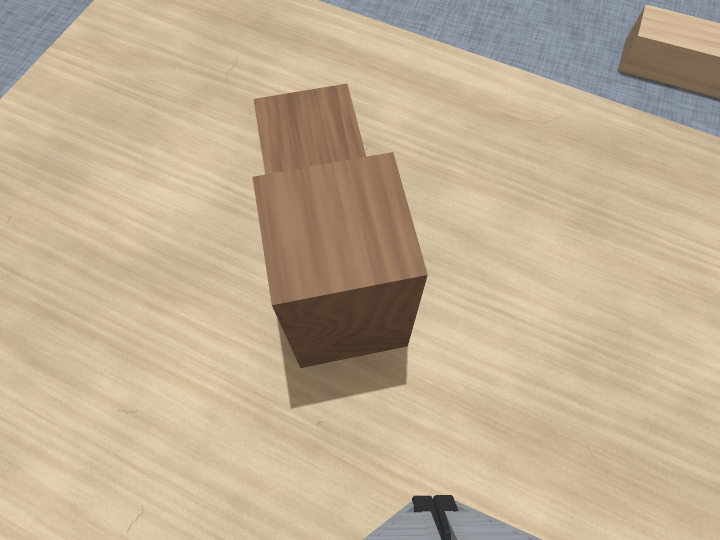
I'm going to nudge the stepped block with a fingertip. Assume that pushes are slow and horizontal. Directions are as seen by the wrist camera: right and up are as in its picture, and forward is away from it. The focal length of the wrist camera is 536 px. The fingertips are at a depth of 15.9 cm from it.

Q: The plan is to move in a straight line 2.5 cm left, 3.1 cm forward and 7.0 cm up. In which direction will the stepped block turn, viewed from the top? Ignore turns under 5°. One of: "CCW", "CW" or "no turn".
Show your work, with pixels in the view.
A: The push goes from [432, 506] to [351, 271].
In the view, it goes mostly up.
The center of mass is at [332, 236]. Projected to the push's height, it's at [331, 227].
The push's line passes through the center of mass.
Pushing up, through the center of mass, slides it with almost no turn.
Answer: no turn

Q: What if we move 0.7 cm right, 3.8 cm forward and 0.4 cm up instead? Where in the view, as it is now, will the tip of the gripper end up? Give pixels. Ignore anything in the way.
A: [436, 449]

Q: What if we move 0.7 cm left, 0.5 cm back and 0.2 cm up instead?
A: [409, 506]

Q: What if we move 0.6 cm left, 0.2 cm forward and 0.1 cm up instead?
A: [411, 498]
